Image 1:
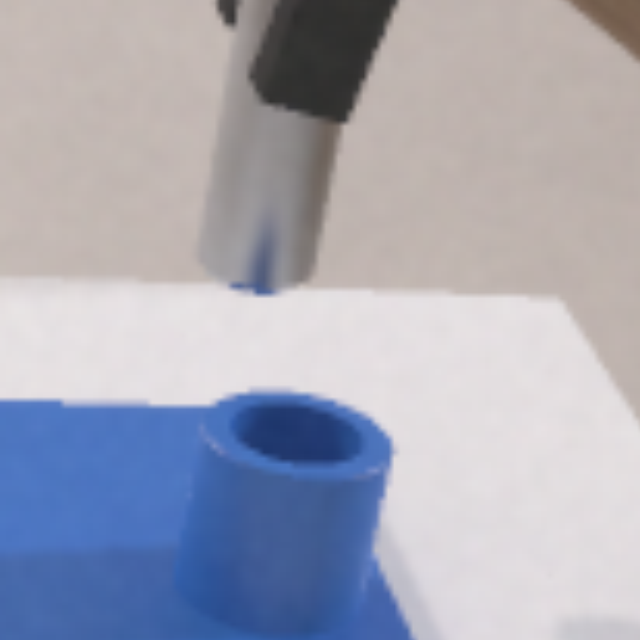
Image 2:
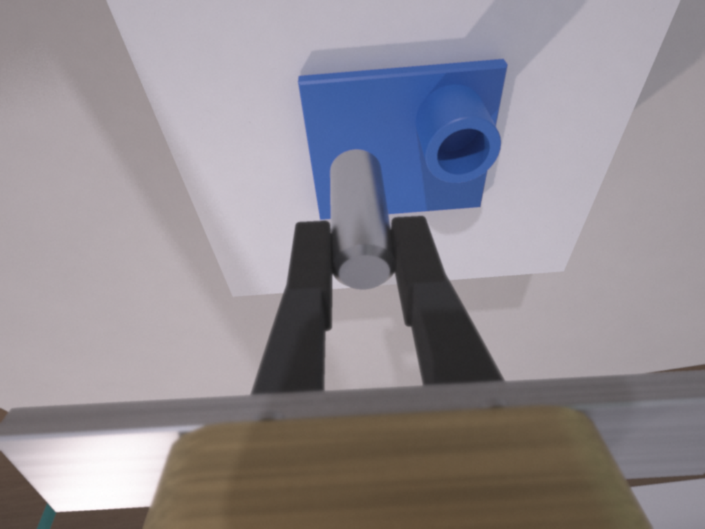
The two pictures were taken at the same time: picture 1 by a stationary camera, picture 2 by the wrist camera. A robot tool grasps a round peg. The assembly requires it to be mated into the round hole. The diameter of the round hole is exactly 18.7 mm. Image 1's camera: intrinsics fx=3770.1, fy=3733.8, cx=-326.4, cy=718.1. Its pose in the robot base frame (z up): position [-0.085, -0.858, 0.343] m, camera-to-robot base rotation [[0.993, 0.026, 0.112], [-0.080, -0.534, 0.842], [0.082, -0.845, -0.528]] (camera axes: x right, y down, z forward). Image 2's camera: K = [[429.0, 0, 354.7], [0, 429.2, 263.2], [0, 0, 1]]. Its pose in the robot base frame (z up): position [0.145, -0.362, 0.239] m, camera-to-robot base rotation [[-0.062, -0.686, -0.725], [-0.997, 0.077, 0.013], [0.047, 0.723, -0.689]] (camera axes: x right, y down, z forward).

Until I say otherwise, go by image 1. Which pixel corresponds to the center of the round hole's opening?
x=297, y=433
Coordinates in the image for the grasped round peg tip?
x=252, y=274
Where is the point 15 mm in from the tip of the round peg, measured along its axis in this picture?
x=269, y=181
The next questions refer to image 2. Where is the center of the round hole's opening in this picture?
x=463, y=152
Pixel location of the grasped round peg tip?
x=355, y=168
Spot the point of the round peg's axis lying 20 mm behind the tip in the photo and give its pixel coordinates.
x=358, y=205
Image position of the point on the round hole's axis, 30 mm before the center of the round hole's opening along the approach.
x=484, y=205
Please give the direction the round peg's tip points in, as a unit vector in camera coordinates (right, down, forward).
[-0.05, -0.72, 0.69]
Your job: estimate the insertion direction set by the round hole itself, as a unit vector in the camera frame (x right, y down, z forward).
[-0.05, -0.72, 0.69]
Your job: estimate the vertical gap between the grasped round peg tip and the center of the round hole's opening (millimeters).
6.2
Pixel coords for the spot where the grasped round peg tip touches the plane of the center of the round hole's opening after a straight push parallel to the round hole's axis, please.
x=354, y=159
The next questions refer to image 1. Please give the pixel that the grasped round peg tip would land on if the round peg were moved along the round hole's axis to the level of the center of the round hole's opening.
x=245, y=311
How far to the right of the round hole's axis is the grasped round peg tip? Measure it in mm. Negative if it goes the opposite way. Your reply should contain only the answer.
-10.4
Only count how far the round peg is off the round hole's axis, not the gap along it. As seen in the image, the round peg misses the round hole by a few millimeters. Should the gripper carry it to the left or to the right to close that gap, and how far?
To the right, 10.4 mm
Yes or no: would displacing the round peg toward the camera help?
Yes
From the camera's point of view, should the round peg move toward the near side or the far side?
Toward the near side.
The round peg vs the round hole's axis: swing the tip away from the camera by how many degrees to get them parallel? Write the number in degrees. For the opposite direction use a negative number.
0
